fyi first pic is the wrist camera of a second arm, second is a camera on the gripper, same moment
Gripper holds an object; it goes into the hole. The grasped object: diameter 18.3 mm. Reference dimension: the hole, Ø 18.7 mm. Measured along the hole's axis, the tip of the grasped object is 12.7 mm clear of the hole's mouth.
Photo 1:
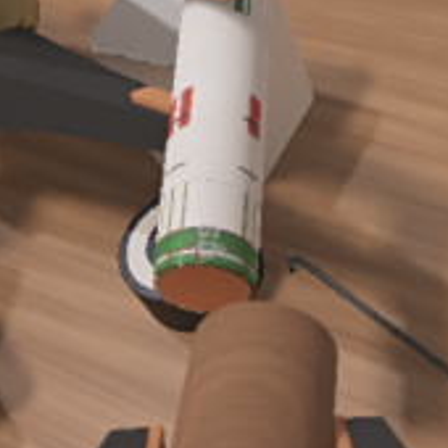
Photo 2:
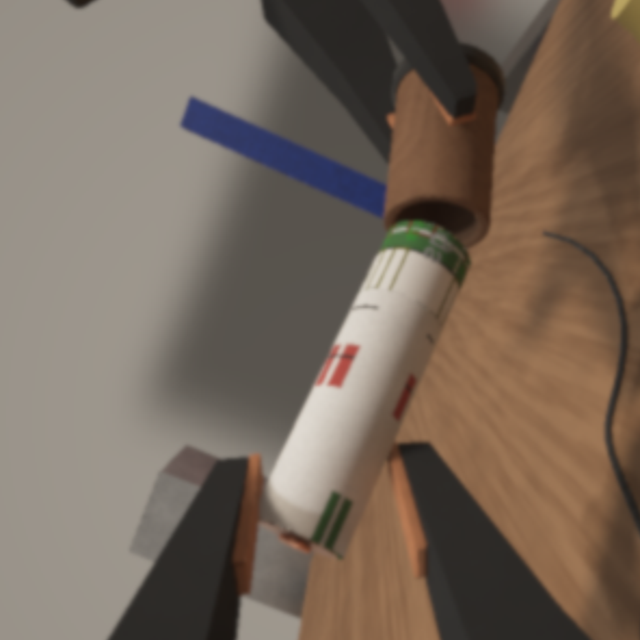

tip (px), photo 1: (204, 290)
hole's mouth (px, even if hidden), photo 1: (265, 351)
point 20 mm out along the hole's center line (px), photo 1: (276, 270)
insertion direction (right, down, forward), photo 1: [-0.08, 0.77, -0.63]
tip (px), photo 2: (429, 249)
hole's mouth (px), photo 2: (436, 227)
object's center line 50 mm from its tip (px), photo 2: (330, 465)
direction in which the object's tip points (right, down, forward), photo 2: [0.40, -0.87, 0.28]
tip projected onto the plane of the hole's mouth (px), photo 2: (434, 195)
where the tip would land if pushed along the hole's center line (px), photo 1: (193, 343)
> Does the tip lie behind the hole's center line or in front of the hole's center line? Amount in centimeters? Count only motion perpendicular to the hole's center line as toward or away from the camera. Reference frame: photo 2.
in front, 1.21 cm
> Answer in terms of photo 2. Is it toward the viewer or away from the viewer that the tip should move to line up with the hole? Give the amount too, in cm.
away, 1.21 cm
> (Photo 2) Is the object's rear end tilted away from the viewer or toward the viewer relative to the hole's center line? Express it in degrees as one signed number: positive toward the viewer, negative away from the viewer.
+2
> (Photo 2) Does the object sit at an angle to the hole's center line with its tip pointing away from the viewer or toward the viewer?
away
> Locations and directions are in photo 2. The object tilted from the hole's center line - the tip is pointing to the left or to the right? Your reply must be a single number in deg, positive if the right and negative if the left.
+17
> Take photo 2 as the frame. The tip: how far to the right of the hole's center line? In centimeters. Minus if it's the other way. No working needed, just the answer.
-0.09
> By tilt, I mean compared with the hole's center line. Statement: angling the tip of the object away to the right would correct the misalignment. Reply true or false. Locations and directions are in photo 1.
false
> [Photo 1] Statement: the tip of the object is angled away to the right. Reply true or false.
true
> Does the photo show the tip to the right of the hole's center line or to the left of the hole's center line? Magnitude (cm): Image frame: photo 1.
left, 1.21 cm
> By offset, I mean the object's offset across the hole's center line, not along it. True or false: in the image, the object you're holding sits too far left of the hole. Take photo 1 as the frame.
True
